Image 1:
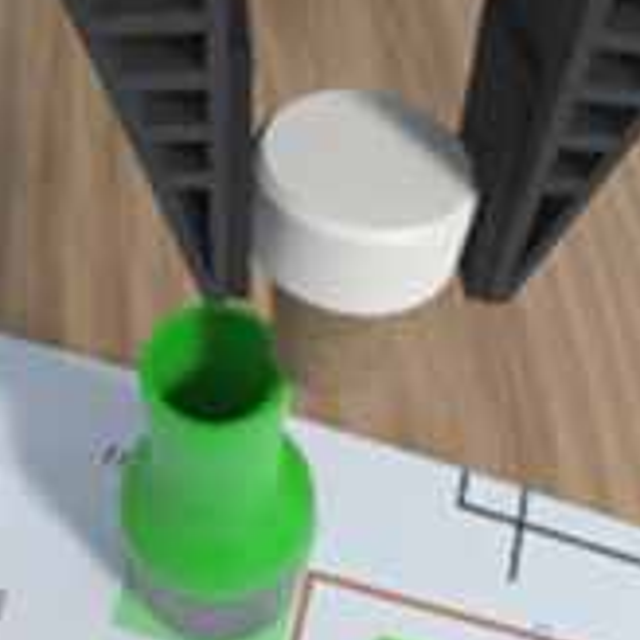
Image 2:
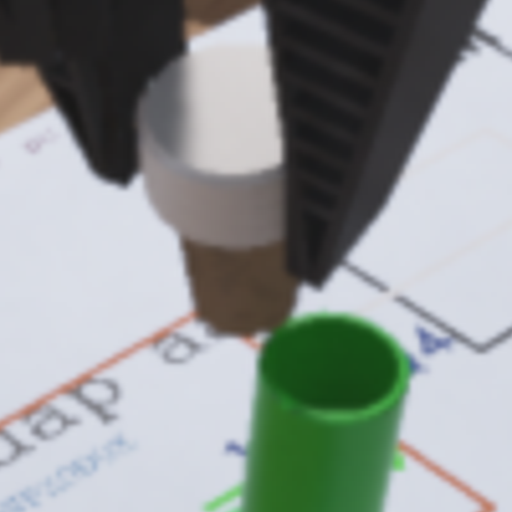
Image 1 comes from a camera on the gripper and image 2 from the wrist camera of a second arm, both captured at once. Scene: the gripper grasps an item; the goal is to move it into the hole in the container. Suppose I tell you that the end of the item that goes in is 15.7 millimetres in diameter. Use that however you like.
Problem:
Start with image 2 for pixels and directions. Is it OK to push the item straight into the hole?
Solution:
No. Tilt the item's rear end 6 degrees right and 6 degrees away from the camera, pivoting on its leading end. Shift the item 11.8 mm right and 6.2 mm towards the camera. Then push it straight in.
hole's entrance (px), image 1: (214, 365)
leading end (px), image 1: (325, 351)
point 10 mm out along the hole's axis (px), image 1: (214, 324)
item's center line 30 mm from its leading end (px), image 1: (365, 167)
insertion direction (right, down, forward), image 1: [0.04, 0.32, 0.95]
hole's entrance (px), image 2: (334, 364)
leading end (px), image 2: (245, 295)
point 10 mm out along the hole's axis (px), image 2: (343, 305)
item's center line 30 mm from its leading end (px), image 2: (236, 117)
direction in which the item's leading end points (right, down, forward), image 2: [0.06, 0.55, 0.83]
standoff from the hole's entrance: 3.6 mm
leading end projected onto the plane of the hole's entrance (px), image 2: (243, 315)
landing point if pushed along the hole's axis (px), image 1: (323, 365)

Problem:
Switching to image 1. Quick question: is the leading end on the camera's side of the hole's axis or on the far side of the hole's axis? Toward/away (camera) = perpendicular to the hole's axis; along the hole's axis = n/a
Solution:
far side

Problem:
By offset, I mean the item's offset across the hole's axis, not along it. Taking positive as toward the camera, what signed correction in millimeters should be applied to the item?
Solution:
+1.6 mm
